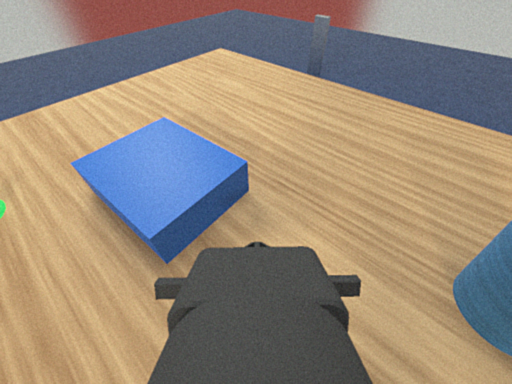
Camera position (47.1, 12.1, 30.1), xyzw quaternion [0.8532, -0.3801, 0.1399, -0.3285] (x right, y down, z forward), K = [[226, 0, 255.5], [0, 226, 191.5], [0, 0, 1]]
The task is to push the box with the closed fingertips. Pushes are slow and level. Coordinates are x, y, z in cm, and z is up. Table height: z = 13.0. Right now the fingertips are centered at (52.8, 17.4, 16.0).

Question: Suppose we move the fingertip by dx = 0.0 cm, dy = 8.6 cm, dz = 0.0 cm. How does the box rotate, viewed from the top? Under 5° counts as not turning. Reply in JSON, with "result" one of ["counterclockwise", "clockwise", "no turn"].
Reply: {"result": "no turn"}

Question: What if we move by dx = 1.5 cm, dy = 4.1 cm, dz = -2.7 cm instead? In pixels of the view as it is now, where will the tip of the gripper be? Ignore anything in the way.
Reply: (234, 220)
